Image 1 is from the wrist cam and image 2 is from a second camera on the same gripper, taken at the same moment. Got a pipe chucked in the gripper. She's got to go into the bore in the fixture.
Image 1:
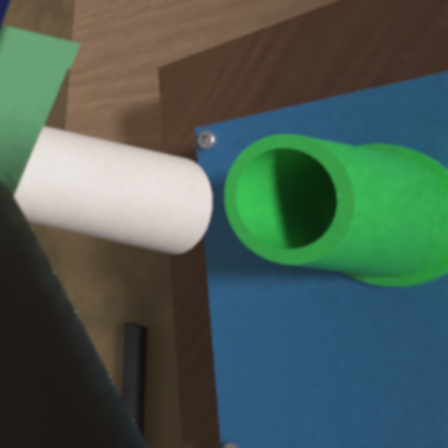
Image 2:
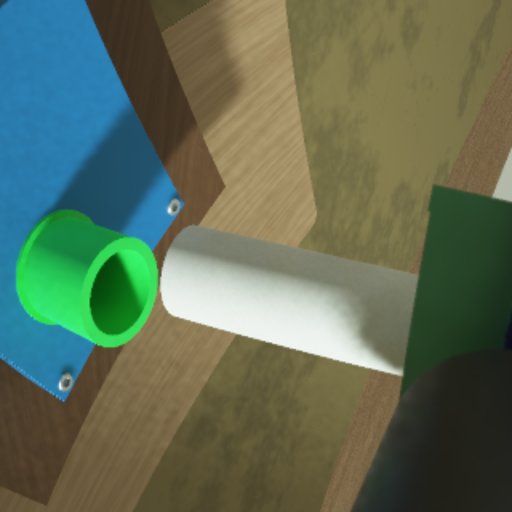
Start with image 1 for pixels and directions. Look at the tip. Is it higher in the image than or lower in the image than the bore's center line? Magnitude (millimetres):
Lower, 5.9 mm

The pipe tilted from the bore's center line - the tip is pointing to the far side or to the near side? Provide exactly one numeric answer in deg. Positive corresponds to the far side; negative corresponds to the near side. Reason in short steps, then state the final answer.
If it were straight, the pipe would be seen about 46° from end-on
It's seen about 53° from end-on
Its back end leans 53 - 46 = 7° to the far side, so its tip points to the near side
Answer: -7

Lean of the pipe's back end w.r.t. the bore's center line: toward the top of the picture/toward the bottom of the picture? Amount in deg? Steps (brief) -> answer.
Tip at [174, 205]
30 mm back along its center line: [60, 179]
If it were straight, that would be at [68, 188]
The difference has a component of 7.6 px toward the top of the picture
At about 4.17 px/mm, that's 7.6 / 4.17 = 1.8 mm
Its back end leans asin(1.8 / 30) = 3° that way, so its tip points toward the bottom of the picture
Answer: Up, 3°

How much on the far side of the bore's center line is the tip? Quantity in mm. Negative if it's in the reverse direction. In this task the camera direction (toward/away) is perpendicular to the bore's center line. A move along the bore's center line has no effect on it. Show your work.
Image 1: tip at [174, 205], bore at [282, 197]
Image 2: tip at [186, 270], bore at [121, 293]
Let g be the gap along the axis, d the offset away from image 1's camera, and s the offset downward in image 1
s ≈ 5.9 mm
In image 1 it looks 20.3 mm out along the axis: 0.63 g + 0.78 d - 0.02 s = 20.3
In image 2 it looks -11.5 mm across the axis (down is positive): -0.86 d - 0.51 s = -11.5
Solving: g = 20.2 mm, d = 9.9 mm
Answer: 9.9
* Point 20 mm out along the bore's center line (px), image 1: [212, 186]
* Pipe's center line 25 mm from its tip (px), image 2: [269, 291]
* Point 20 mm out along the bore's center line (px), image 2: [171, 313]
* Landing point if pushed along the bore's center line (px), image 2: [135, 253]
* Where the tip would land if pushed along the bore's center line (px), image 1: [241, 215]

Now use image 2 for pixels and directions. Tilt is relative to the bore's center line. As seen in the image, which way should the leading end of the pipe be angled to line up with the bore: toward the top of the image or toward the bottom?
top

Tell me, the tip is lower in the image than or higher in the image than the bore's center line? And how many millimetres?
Higher, 11.5 mm

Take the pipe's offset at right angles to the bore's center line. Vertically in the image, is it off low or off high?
High
